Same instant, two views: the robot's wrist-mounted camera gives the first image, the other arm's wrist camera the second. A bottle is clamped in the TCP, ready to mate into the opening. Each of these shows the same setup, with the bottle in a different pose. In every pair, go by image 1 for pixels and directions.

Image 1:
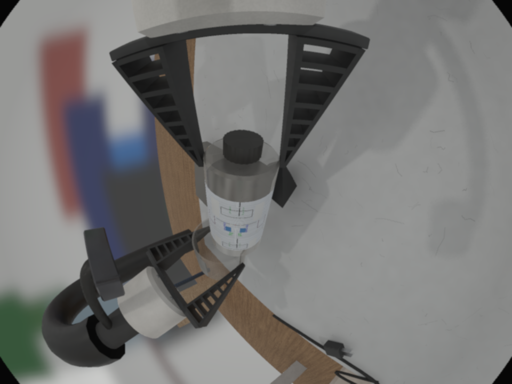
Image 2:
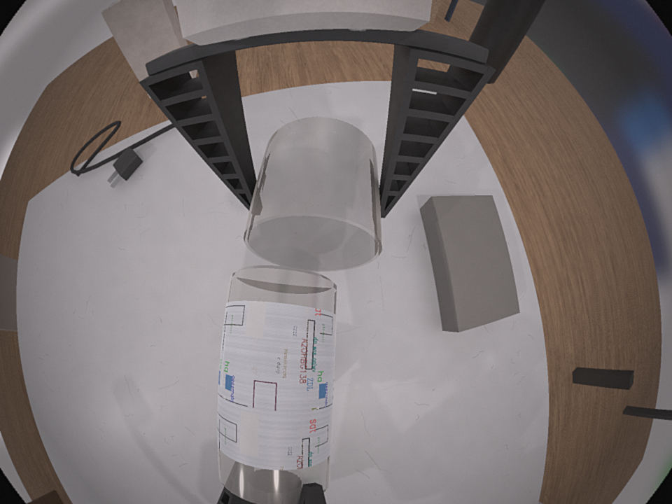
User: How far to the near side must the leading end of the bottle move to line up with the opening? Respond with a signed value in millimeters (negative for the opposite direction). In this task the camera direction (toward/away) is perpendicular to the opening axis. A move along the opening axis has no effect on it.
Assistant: -4.0
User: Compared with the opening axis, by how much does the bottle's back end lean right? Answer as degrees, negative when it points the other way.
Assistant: 0
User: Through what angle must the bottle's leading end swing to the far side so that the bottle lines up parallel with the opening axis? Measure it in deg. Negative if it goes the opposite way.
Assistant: 0
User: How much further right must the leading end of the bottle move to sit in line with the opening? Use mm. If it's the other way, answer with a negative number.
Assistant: -19.3
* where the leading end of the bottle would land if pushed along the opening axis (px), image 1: x=235, y=241

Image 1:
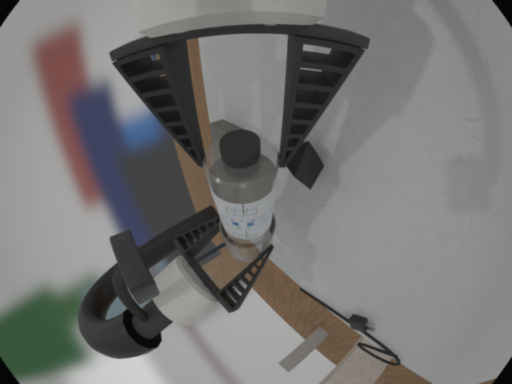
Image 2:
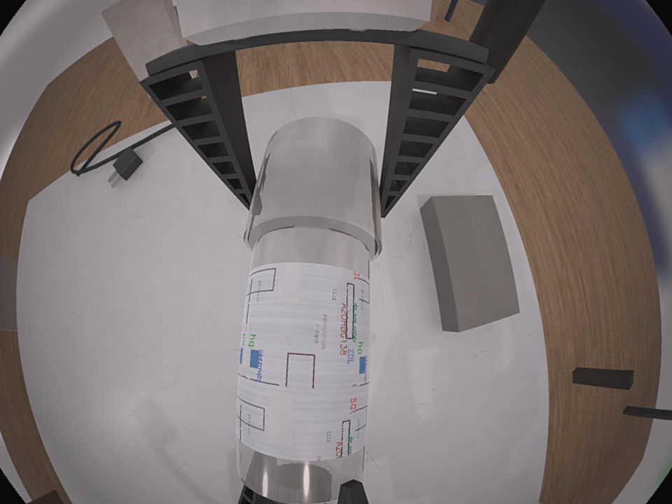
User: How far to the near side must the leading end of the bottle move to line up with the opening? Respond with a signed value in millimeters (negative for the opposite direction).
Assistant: 0.0
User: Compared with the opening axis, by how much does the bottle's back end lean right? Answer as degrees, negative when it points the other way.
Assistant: 0
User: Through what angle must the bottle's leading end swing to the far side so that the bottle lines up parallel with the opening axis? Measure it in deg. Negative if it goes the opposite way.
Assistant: 0
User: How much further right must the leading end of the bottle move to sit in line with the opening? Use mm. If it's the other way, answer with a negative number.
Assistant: 0.0
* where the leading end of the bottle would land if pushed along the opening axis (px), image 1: x=247, y=222

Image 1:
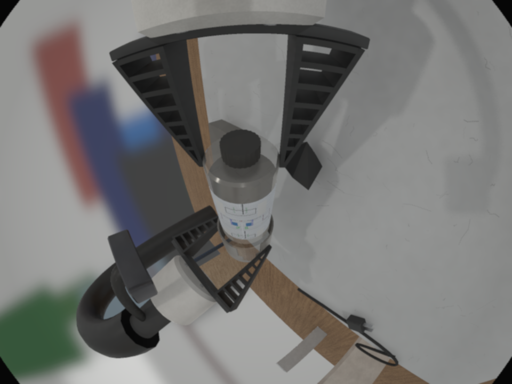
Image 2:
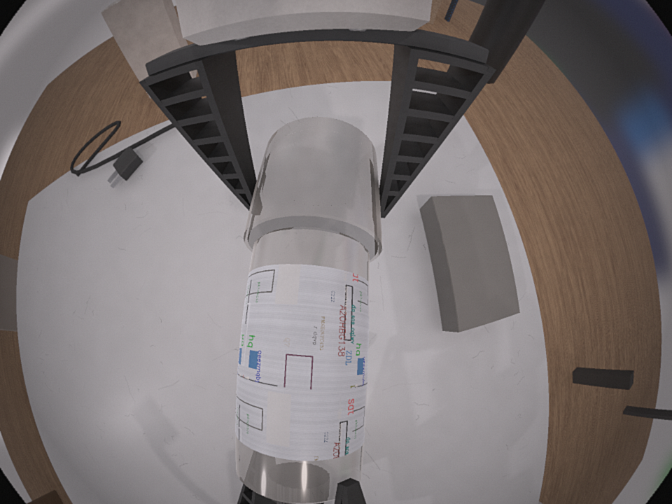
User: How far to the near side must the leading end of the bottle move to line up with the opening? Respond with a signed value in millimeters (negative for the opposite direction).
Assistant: -0.1
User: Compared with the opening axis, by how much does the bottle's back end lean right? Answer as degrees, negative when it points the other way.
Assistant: 1
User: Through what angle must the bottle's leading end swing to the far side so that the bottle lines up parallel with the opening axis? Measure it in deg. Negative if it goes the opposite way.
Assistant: 0
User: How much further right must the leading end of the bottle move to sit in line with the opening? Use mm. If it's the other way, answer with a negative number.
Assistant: -0.5
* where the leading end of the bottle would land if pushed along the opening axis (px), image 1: x=245, y=222

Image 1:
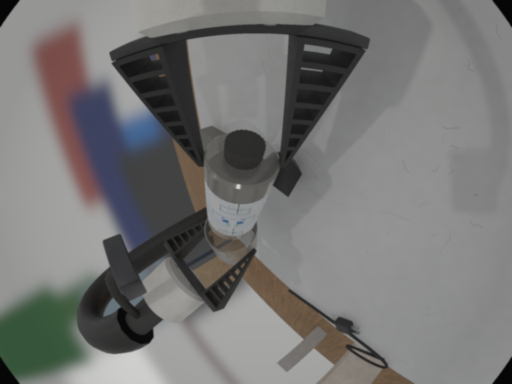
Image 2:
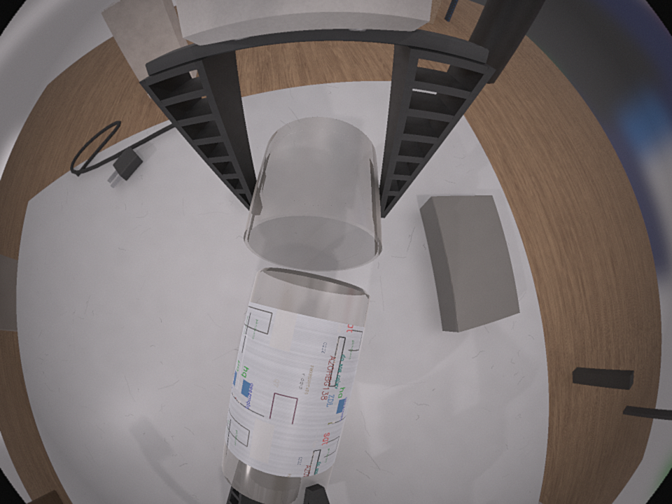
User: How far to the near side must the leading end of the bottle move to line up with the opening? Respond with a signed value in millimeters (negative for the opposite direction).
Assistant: 3.8
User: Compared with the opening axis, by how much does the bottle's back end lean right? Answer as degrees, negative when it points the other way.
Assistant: 10
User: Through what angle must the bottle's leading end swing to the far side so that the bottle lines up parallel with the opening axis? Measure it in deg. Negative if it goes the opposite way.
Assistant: -6
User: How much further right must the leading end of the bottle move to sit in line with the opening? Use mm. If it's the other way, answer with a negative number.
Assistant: -4.5
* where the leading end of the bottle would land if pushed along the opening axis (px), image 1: x=232, y=223
